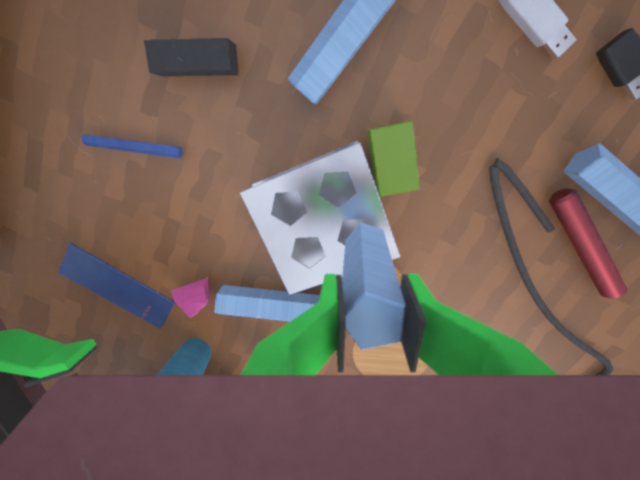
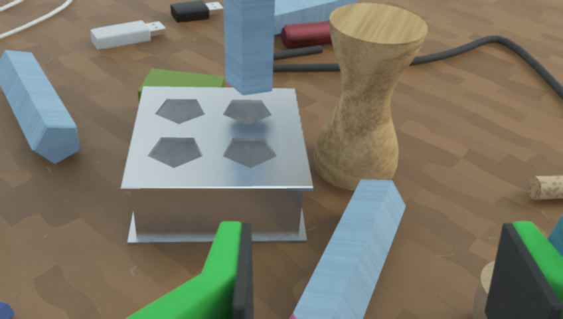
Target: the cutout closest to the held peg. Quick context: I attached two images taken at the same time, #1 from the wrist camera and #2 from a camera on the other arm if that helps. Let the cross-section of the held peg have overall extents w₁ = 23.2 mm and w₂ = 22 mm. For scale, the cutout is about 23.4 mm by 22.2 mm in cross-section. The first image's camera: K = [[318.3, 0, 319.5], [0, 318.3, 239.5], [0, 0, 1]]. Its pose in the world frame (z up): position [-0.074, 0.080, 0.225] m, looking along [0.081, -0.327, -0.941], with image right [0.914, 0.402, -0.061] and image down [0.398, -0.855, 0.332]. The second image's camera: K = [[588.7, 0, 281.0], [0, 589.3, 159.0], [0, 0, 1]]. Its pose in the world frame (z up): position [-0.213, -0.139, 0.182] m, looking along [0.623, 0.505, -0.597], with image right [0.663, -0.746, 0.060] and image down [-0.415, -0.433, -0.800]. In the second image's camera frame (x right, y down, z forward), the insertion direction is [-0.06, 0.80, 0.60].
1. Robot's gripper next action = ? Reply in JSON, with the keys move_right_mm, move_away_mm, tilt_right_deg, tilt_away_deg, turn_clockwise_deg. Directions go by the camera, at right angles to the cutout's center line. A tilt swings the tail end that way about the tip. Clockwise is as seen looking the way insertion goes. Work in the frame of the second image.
{"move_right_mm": -1.6, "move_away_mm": -5.6, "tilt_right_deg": 1, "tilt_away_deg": 2, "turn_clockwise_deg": -23}
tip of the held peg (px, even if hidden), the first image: [365, 240]
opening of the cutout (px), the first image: [355, 234]
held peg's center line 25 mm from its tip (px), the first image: [367, 255]
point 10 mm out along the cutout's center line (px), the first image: [355, 239]
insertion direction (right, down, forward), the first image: [0.06, -0.33, 0.94]
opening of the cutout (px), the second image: [247, 110]
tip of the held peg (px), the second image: [251, 83]
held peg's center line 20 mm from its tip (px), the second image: [251, 45]
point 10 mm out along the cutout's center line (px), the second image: [247, 92]
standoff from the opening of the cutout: 11.6 mm
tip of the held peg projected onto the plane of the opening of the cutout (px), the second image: [250, 104]
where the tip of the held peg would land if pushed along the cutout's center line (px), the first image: [364, 234]
